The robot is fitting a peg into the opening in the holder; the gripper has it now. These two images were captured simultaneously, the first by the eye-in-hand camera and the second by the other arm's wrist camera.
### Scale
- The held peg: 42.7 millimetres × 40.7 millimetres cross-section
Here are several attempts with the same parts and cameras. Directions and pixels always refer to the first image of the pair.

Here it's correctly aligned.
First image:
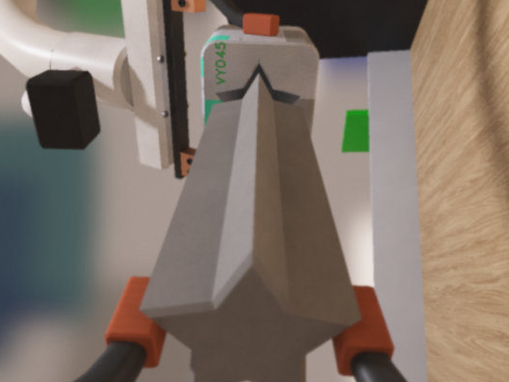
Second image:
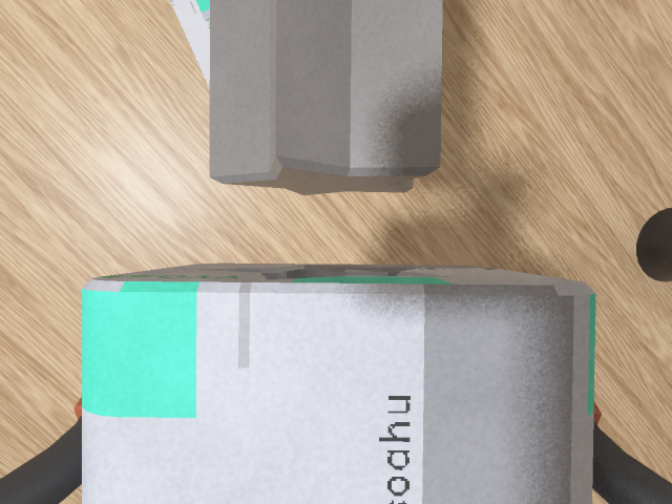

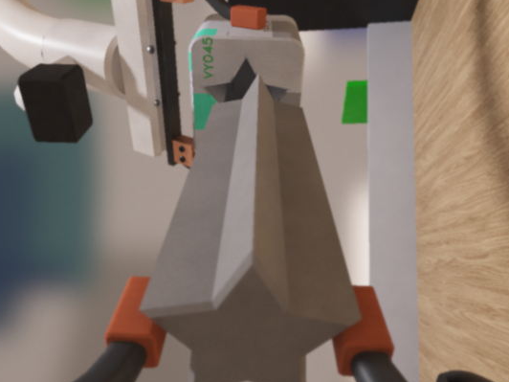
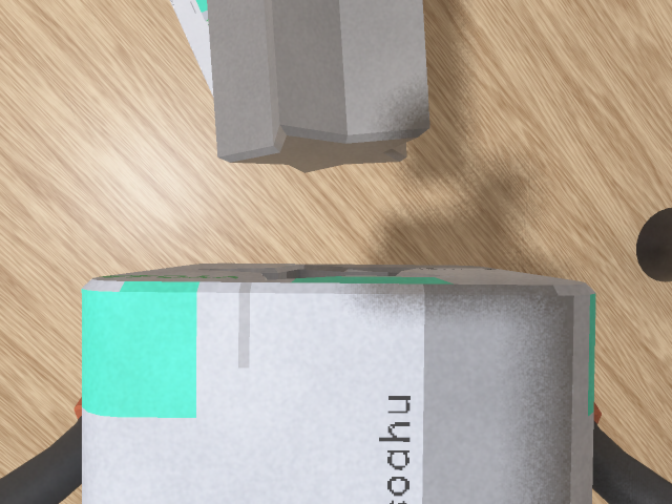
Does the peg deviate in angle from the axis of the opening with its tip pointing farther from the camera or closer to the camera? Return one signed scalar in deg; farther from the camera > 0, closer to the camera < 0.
4

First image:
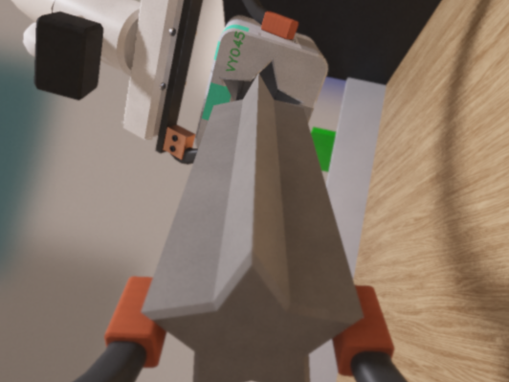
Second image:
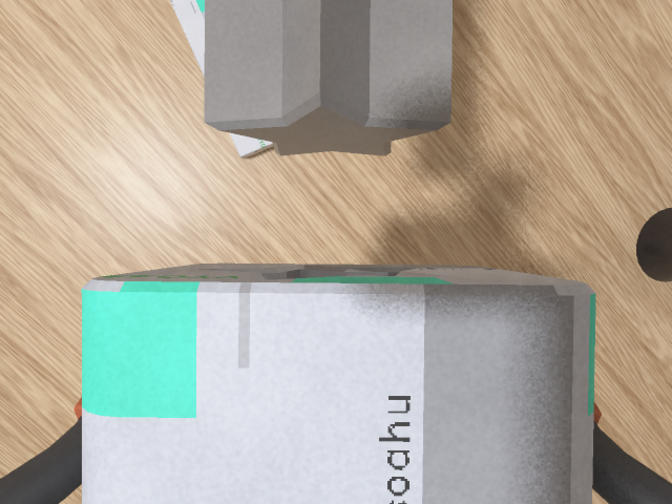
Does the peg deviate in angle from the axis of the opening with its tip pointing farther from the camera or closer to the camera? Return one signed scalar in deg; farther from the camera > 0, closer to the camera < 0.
0
